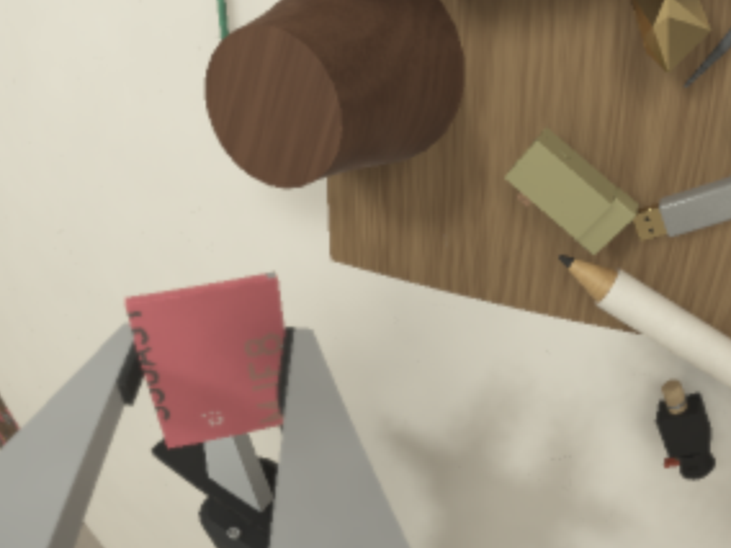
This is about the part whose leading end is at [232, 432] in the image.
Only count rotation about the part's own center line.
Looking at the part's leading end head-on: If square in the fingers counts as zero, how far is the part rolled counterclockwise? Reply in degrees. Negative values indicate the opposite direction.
-20

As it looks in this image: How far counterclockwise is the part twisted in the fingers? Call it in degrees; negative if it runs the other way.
20
